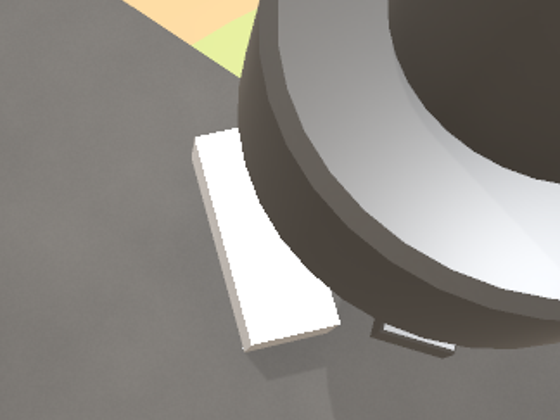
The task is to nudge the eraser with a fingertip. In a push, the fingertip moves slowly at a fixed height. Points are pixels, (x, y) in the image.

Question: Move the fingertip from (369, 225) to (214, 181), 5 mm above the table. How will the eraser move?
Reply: It slides, and turns counterclockwise by about 40° (seen from above).
